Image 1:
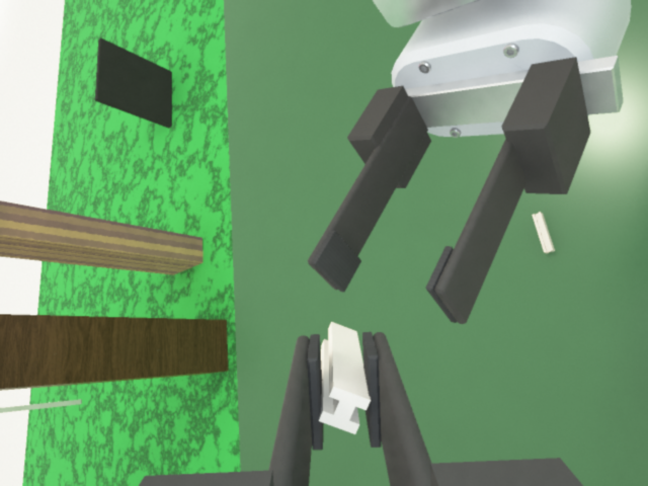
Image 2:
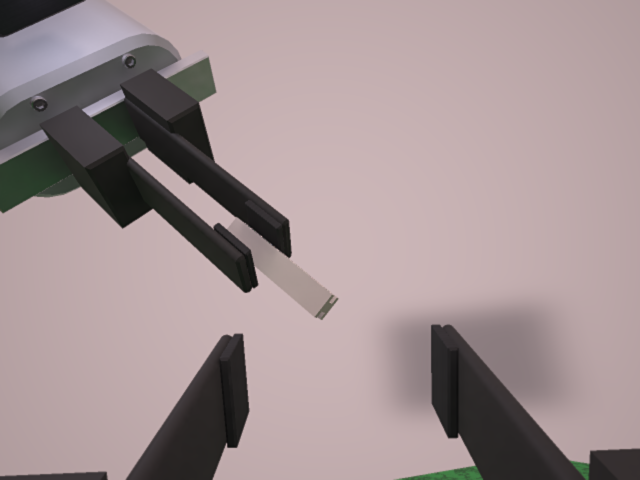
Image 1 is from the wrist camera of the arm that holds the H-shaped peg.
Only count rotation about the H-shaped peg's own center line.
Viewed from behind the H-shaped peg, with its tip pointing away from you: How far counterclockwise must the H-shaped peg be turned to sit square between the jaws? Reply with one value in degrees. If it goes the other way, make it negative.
25

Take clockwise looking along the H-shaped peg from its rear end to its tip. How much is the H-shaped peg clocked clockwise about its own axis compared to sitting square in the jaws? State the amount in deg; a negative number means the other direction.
25

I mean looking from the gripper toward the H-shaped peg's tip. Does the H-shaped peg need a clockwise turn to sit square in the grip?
No

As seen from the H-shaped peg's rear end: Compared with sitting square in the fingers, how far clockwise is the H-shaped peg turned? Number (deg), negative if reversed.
25
